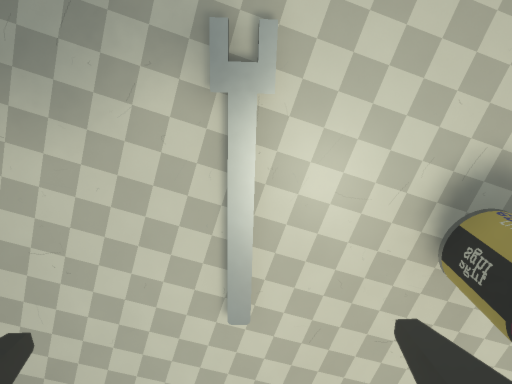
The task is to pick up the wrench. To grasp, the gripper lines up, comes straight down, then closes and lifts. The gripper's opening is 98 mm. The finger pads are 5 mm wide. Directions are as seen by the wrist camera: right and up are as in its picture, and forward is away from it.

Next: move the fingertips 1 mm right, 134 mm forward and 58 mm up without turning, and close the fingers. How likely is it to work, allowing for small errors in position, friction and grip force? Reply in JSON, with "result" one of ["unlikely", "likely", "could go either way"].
{"result": "could go either way"}
